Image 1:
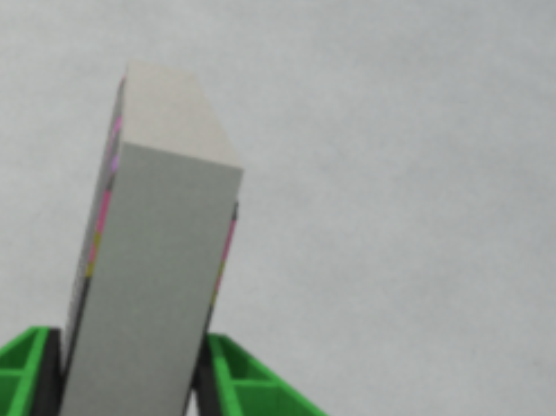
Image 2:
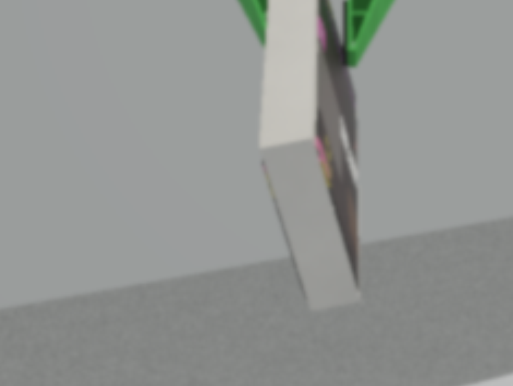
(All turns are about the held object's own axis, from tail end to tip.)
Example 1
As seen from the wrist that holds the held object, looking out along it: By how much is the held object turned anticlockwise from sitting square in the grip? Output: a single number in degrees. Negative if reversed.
-12
